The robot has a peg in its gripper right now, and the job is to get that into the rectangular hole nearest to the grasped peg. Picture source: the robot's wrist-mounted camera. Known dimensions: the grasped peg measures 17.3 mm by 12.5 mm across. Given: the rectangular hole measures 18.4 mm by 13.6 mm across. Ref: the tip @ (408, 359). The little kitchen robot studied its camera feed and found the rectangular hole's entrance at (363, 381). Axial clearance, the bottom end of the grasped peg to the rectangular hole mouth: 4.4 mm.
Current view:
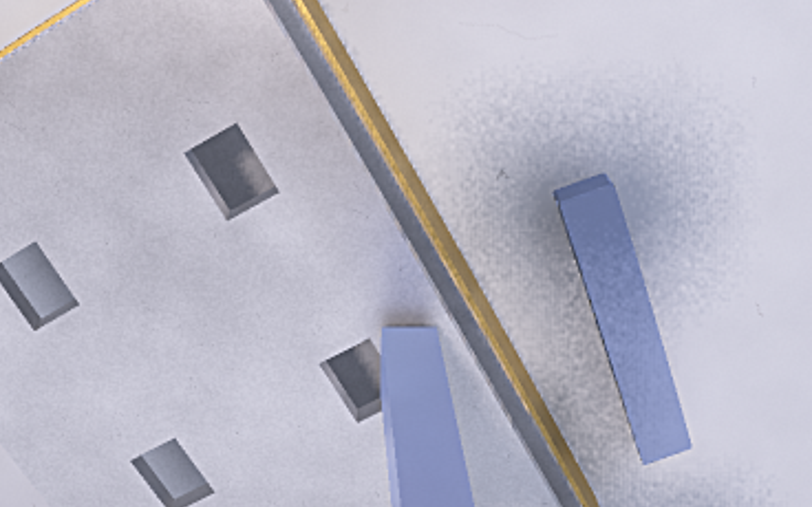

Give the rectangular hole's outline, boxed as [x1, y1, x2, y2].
[318, 337, 407, 423]
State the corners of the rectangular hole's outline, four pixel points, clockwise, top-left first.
(318, 363), (369, 337), (407, 398), (357, 423)
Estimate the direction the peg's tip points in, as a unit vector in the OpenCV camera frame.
[-0.06, -0.43, 0.90]
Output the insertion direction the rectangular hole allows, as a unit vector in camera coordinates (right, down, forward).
[-0.05, -0.44, 0.90]
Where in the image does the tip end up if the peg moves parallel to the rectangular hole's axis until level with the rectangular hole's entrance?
(407, 351)
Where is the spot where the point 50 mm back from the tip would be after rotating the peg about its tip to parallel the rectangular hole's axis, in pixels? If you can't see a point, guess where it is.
(420, 475)
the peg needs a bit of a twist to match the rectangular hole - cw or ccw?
ccw
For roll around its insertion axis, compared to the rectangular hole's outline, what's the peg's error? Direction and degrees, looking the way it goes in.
Clockwise 29°
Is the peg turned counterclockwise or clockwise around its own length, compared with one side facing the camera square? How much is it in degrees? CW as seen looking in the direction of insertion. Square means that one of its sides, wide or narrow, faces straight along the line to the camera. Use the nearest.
clockwise, 9 degrees
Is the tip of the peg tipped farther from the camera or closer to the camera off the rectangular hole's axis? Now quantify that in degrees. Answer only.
farther, 1 degree
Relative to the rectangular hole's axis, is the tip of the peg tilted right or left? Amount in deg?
left, 1 degree
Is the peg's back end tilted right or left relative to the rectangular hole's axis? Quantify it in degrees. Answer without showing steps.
right, 1 degree
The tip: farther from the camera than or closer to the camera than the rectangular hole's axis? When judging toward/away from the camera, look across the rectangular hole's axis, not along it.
closer
